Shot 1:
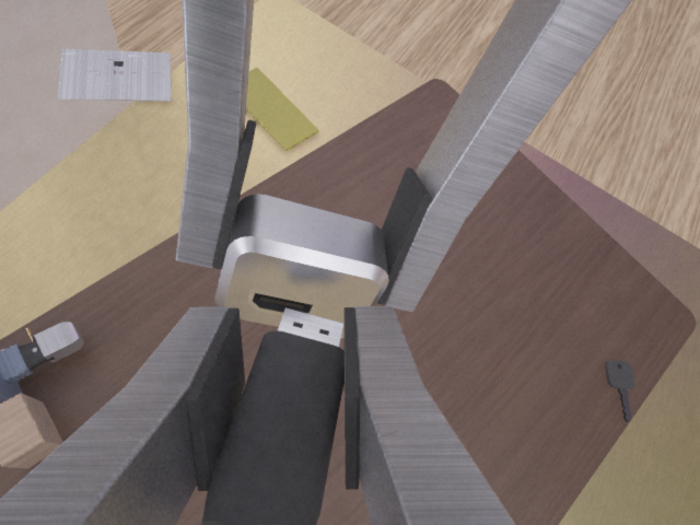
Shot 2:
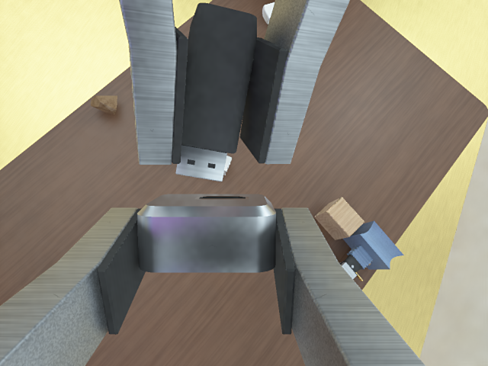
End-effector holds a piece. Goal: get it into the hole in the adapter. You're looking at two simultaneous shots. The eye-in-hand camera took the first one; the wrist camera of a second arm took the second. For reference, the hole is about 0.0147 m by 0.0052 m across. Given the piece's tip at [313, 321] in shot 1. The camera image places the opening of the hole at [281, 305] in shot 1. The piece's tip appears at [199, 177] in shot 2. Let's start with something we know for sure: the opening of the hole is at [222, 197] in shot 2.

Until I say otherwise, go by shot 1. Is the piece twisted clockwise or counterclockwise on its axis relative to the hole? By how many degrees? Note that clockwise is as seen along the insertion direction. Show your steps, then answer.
Across its tip, its midline runs from [284, 313] to [341, 328]
Matched to the hole, that would run from [285, 311] to [340, 331]
So it's rolled about 7° counterclockwise
Answer: 7 degrees counterclockwise
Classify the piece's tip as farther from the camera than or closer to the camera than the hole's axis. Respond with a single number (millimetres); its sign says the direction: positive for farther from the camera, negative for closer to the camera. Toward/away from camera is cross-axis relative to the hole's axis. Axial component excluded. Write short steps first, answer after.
Shot 1: tip at [313, 321], hole at [281, 305]
Shot 2: tip at [199, 177], hole at [222, 197]
Let g be the gap along the axis, d the offset away from shot 1's camera, and s the offset to the right in shot 1
s ≈ 7.8 mm
In shot 1 it looks 3.1 mm out along the axis: 0.77 g + 0.64 d - 0.03 s = 3.1
In shot 2 it looks 6.4 mm out along the axis: 0.99 g + 0.15 d - 0.02 s = 6.4
Solving: g = 7.1 mm, d = -3.4 mm
Answer: -3.4
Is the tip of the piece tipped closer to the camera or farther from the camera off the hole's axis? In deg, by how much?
3 degrees farther
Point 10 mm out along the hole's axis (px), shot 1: [278, 337]
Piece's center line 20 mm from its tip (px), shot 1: [293, 392]
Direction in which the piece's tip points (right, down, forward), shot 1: [0.14, -0.64, 0.76]
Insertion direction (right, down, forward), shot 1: [-0.03, -0.70, 0.71]
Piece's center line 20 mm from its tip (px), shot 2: [210, 111]
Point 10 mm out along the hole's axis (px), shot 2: [222, 166]
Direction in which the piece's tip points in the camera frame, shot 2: [-0.18, 0.98, 0.12]
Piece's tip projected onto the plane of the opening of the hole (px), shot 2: [199, 200]
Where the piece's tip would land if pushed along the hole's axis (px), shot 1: [313, 298]
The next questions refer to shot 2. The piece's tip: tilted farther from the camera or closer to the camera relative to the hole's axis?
Farther
